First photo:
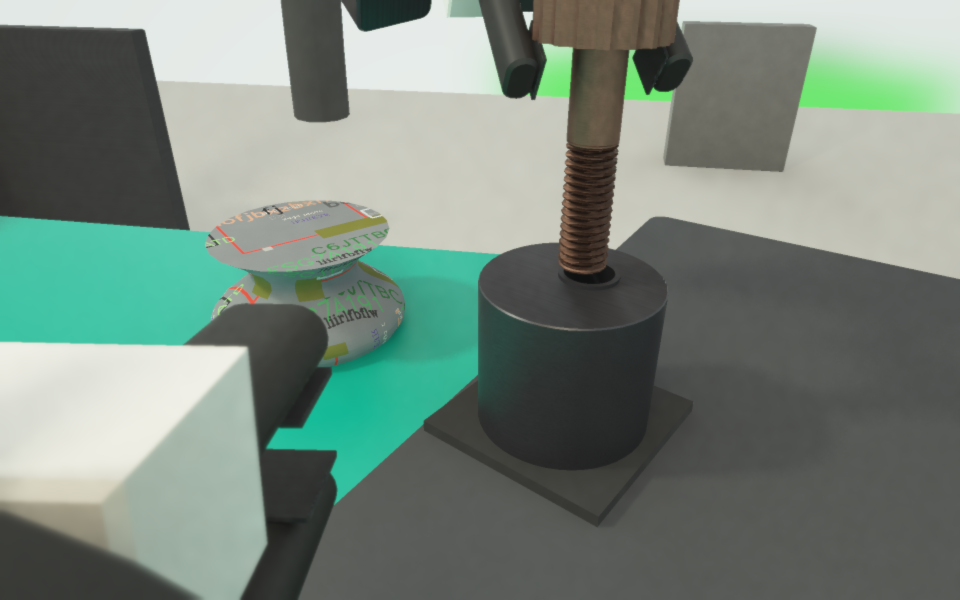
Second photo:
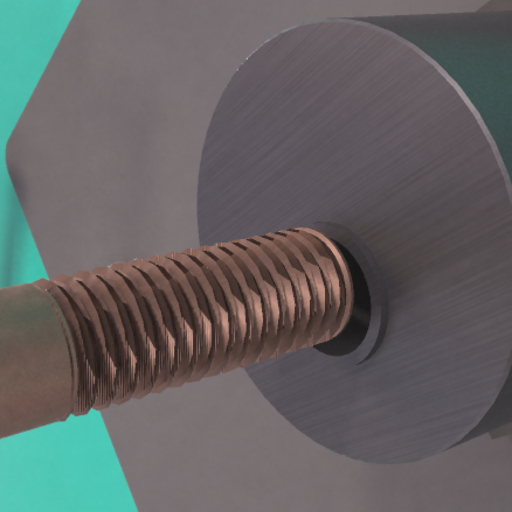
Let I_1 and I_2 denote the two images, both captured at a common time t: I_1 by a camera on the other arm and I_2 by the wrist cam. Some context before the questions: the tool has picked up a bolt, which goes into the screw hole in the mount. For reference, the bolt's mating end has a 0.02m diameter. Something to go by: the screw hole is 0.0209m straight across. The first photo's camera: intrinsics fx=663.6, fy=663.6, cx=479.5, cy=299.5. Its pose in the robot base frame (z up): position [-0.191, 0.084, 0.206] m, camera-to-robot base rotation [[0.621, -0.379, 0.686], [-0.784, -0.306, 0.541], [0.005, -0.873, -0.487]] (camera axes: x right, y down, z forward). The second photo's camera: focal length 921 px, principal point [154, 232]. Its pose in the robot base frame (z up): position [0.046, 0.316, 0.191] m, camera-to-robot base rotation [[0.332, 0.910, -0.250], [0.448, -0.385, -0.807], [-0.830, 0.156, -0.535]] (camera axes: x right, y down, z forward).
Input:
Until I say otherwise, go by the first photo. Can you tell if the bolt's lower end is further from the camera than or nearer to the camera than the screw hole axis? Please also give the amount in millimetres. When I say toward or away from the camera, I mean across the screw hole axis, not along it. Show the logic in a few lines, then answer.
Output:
The first photo: leading end at [581, 264], screw hole at [589, 272]
The second photo: leading end at [313, 283], screw hole at [325, 296]
Let g be the gap along the axis, d the offset away from the first photo's camera, and s the offset to the right in the first photo
s ≈ -3.2 mm
In the first photo it looks 2.9 mm out along the axis: 0.9 g + 0.44 d = 2.9
In the second photo it looks -2.5 mm across the axis (down is positive): 0.79 d + 0.61 s = -2.5
Solving: g = 3.6 mm, d = -0.7 mm
So: 0.7 mm nearer
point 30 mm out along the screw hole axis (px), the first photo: [595, 202]
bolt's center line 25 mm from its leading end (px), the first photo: [587, 205]
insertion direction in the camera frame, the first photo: [0.00, 0.87, 0.49]
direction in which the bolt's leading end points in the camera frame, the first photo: [0.00, 0.87, 0.49]
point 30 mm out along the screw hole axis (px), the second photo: [181, 333]
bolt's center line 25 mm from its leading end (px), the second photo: [192, 314]
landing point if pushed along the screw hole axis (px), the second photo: [329, 279]
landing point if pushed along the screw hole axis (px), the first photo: [581, 272]
